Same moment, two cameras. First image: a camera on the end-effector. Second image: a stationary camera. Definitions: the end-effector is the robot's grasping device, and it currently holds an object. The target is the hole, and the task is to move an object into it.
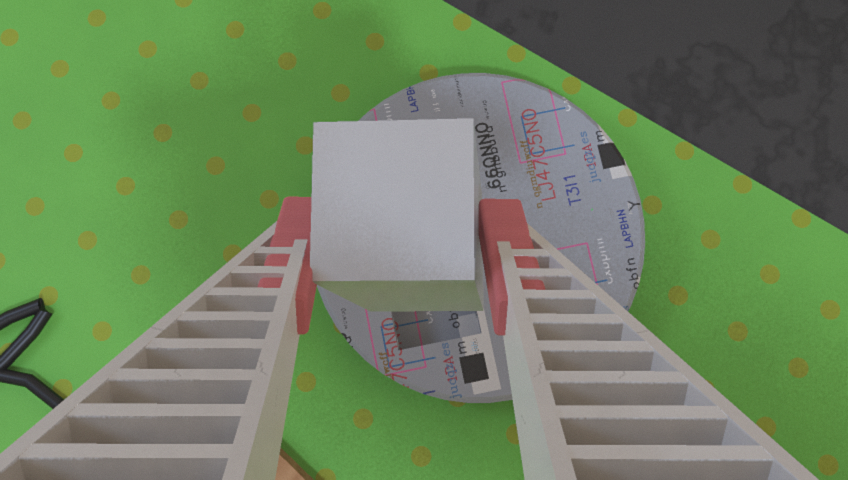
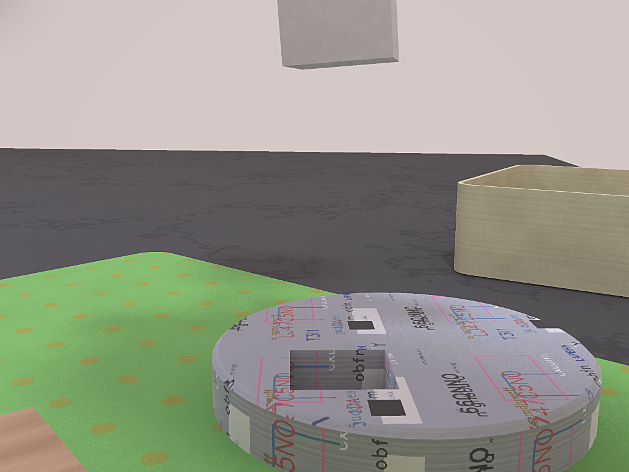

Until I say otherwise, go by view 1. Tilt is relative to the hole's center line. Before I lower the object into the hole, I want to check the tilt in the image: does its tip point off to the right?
Yes

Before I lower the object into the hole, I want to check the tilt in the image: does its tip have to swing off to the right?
No

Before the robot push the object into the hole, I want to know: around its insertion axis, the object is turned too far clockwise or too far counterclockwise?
Too far clockwise

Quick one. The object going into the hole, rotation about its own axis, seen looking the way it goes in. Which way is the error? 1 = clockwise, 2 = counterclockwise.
1

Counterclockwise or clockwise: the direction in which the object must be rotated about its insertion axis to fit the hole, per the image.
counterclockwise

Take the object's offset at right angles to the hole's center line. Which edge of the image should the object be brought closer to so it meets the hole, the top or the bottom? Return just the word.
bottom
